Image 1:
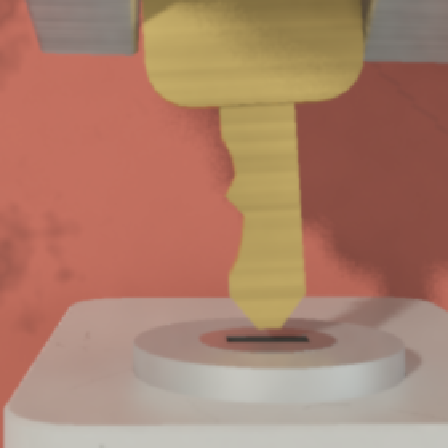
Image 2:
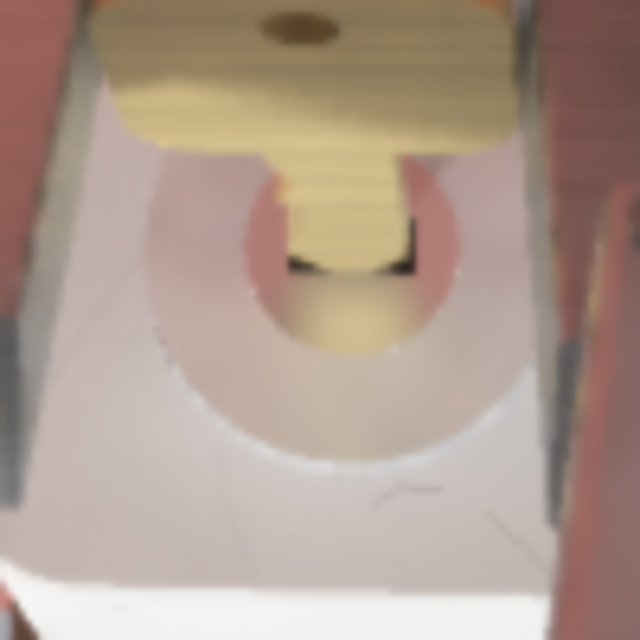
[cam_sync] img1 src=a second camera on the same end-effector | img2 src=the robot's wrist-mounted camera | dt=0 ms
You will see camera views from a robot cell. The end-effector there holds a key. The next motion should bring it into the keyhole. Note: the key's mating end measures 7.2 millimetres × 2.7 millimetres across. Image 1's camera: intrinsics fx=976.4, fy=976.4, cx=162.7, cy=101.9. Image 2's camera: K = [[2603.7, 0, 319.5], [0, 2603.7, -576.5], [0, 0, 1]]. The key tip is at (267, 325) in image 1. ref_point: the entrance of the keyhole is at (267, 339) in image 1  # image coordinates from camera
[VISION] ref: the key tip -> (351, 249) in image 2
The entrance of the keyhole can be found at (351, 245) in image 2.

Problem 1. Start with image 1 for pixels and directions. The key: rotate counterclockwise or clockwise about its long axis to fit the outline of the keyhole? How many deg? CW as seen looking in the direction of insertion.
1° counterclockwise

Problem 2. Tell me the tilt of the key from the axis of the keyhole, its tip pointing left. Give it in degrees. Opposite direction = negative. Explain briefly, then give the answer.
Tip at (267, 325)
20 mm back along its center line: (256, 116)
If it were straight, that would be at (265, 116)
The difference has a component of 9.3 px left
At about 10.41 px/mm, that's 9.3 / 10.41 = 0.9 mm
Its tail end leans asin(0.9 / 20) = 3° that way, so its tip points right
Answer: -3

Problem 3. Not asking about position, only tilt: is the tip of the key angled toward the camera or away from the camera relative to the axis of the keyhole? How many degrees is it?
1° toward

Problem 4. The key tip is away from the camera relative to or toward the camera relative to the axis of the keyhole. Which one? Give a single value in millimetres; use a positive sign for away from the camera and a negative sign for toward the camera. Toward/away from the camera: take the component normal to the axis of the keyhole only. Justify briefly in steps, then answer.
Image 1: tip at (267, 325), keyhole at (267, 339)
Image 2: tip at (351, 249), keyhole at (351, 245)
Let g be the gap along the axis, d the offset away from image 1's camera, and s the offset to the right in image 1
s ≈ 0.1 mm
In image 1 it looks 1.3 mm out along the axis: 0.98 g + 0.18 d = 1.3
In image 2 it looks -0.3 mm out along the axis: 0.3 g + 0.94 d - 0.18 s = -0.3
Solving: g = 1.5 mm, d = -0.8 mm
Answer: -0.8
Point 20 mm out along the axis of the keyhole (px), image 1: (264, 131)
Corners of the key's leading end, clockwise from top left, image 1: (255, 324), (277, 323), (280, 327), (257, 328)
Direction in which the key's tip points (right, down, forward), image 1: [0.05, 1.00, -0.07]
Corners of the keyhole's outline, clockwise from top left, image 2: (288, 216), (416, 218), (415, 274), (286, 271)
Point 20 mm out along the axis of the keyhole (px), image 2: (343, 131)
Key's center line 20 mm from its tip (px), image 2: (327, 128)
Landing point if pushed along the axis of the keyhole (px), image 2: (351, 256)
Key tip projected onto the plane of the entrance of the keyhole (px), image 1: (268, 341)
